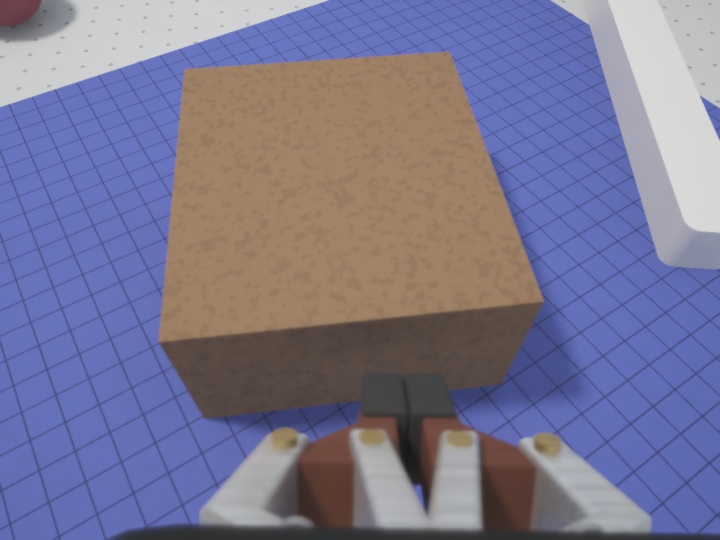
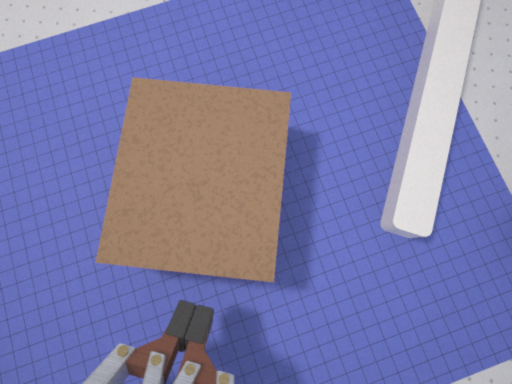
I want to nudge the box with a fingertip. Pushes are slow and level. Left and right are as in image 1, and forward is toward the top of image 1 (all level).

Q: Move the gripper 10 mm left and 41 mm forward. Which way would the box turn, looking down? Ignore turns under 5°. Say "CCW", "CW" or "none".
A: none

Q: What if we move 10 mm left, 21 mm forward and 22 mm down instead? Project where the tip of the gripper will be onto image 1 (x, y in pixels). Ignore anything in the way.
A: (359, 363)
